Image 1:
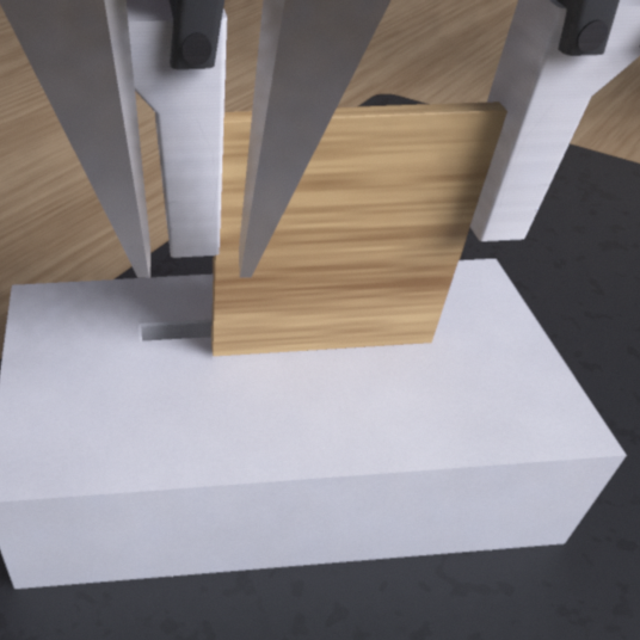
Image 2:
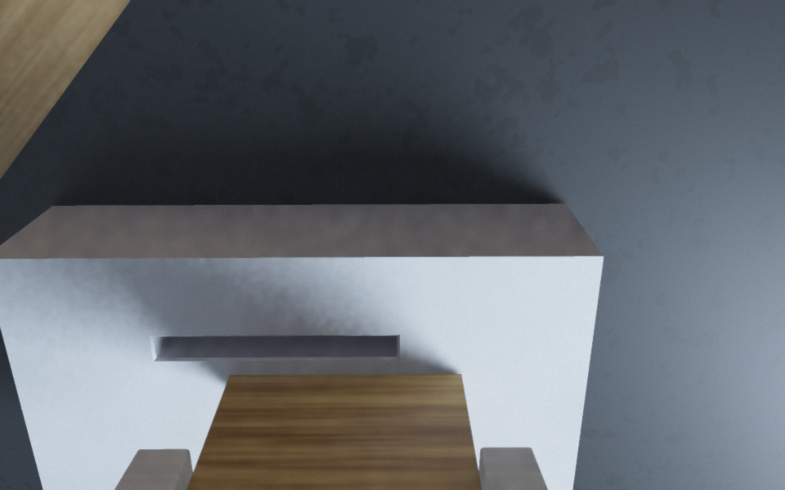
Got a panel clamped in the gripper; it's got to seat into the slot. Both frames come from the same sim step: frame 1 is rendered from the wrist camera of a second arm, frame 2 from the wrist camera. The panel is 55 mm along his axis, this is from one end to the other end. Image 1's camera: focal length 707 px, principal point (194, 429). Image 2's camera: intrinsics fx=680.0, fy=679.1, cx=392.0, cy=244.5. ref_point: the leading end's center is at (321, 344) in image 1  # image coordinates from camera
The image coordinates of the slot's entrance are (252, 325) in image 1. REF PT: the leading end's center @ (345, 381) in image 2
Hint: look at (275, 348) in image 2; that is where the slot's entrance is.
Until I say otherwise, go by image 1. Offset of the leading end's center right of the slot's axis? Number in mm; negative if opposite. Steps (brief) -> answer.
Leading end at (321, 344), slot at (252, 325)
Gap along the axis ≈ 0.2 mm
Pushed straight in, it lands at (321, 345)
Its miss has a component of 71.5 px right
Scale that way ≈ 4.15 px/mm
Offset = 71.5 / 4.15 = 17.2 mm
Final answer: +17.2
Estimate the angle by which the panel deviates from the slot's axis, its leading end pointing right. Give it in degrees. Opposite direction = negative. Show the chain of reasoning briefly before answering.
Leading end at (321, 344)
50 mm back along its center line: (358, 140)
If it were straight, that would be at (358, 140)
The difference has a component of 0.0 px left
At about 5.44 px/mm, that's 0.0 / 5.44 = 0.0 mm
Its tail end leans asin(0.0 / 50) = 0° that way
Final answer: 0
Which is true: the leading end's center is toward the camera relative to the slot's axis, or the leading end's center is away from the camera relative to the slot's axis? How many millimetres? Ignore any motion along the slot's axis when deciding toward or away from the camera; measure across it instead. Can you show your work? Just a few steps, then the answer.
Image 1: leading end at (321, 344), slot at (252, 325)
Image 2: leading end at (345, 381), slot at (275, 348)
Let g be the gap along the axis, d the offset away from image 1's camera, and s the offset to the right in image 1
s ≈ 17.2 mm
In image 1 it looks -3.4 mm out along the axis: 0.78 g + 0.63 d - 0.04 s = -3.4
In image 2 it looks 3.3 mm out along the axis: 0.55 g - 0.84 d - 0.03 s = 3.3
Solving: g = 0.1 mm, d = -4.5 mm
Final answer: Toward, 4.5 mm
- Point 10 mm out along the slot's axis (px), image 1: (254, 292)
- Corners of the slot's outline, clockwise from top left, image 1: (140, 324), (357, 312), (363, 326), (142, 339)
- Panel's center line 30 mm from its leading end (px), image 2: (337, 473)
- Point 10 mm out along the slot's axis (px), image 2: (268, 373)
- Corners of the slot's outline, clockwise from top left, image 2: (152, 337), (397, 336), (397, 358), (155, 359)
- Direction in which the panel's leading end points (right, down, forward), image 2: [-0.01, -0.39, 0.92]
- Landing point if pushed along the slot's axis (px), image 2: (346, 380)
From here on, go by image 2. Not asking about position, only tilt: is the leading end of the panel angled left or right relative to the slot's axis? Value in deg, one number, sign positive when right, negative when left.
0
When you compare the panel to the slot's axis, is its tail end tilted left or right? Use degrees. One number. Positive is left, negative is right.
0
